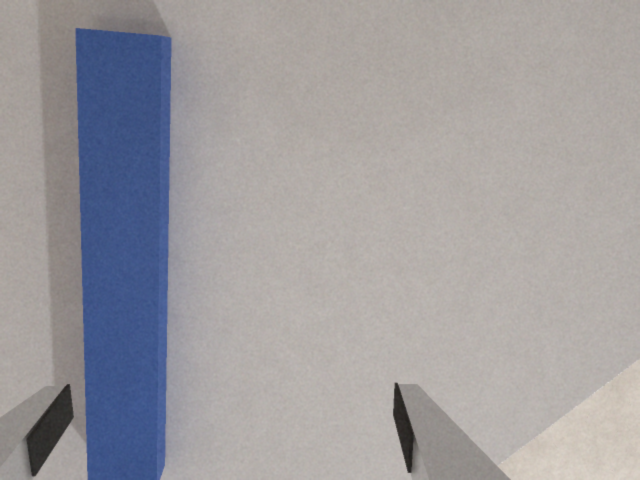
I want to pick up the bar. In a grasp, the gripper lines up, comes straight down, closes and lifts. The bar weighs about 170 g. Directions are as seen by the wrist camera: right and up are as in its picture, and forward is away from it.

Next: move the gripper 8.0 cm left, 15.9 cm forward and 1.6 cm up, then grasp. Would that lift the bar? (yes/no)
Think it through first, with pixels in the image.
Open fingertips: (43, 285) and (199, 285)
Their height above the table: 1.2 cm
Way in: clear.
The fingers overlap it by 0.9 cm from their tips.
Width at the pads: 3.7 cm
Once gripped, the pads press on it about 5° from head-on.
Weight: about 170 g
Center of mass: (126, 277), 0.3 cm horizontally from the middle of where it's gripped
The pads can hold that.
Answer: yes

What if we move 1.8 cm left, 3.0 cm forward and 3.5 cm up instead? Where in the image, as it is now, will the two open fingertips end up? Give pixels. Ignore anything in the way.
(51, 253) and (319, 254)

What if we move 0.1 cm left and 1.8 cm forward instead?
(93, 383) and (381, 382)

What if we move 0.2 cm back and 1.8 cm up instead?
(69, 329) and (394, 328)
